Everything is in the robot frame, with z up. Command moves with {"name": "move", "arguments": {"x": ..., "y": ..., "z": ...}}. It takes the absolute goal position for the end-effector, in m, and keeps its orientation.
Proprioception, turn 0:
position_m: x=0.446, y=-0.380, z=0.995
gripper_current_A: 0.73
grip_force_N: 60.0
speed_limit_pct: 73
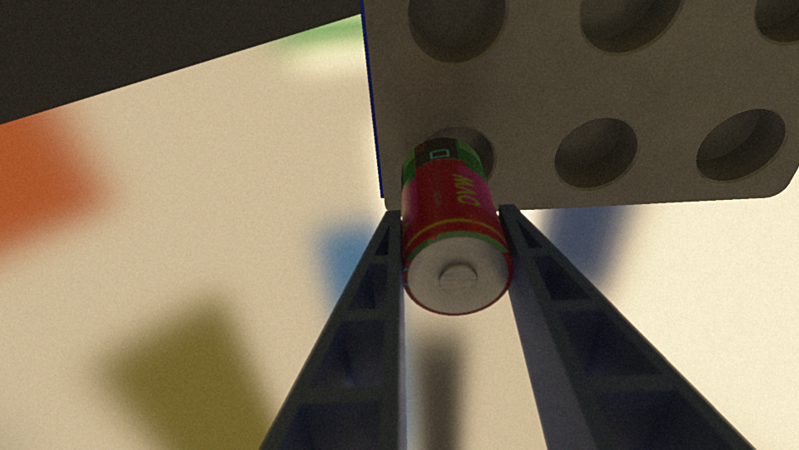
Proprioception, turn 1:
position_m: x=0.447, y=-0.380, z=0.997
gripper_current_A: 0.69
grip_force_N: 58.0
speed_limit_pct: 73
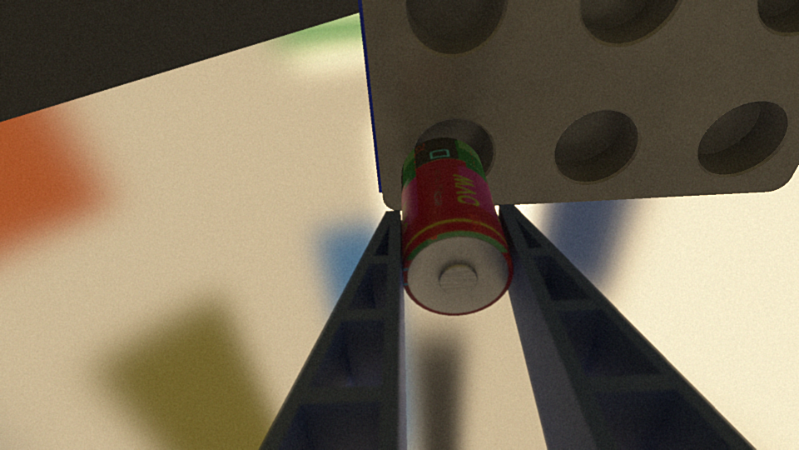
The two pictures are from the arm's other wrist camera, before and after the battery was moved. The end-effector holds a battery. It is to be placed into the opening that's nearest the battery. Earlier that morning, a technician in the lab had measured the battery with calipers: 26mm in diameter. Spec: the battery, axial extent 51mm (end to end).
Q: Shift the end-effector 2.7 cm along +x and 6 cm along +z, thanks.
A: {"name": "move", "arguments": {"x": 0.474, "y": -0.380, "z": 1.057}}
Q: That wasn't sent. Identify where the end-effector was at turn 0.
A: x=0.446, y=-0.380, z=0.995
